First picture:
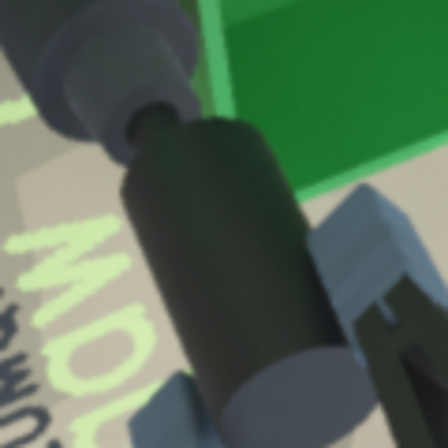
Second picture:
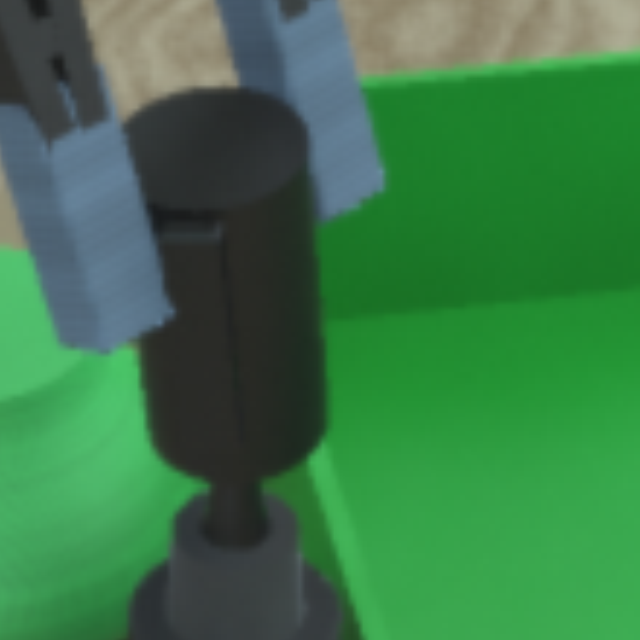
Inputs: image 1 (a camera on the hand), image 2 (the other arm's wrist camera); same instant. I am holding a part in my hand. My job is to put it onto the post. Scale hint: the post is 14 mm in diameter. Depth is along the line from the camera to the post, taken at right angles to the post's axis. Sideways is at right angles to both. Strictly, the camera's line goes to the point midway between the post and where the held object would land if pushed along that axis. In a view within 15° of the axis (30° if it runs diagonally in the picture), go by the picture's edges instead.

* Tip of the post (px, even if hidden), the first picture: (177, 163)
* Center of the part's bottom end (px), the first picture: (195, 174)
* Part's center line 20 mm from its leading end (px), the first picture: (256, 306)
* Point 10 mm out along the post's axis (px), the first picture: (212, 218)
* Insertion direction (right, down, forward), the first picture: [-0.39, -0.62, 0.68]
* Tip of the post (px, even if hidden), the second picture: (235, 470)
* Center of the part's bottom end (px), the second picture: (238, 421)
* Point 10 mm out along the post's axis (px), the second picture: (236, 389)
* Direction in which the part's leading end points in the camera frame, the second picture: [0.12, 0.72, 0.68]
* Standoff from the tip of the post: 0.5 cm
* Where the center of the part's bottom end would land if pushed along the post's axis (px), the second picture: (237, 458)
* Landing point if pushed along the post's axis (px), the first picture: (179, 150)
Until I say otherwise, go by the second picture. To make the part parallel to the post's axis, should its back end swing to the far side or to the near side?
Far side
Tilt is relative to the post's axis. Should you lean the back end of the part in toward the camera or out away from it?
away
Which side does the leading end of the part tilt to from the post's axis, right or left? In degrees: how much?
5 deg right
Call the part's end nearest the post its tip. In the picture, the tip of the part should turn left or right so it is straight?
left
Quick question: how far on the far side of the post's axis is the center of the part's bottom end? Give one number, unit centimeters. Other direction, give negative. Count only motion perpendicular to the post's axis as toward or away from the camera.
+0.2
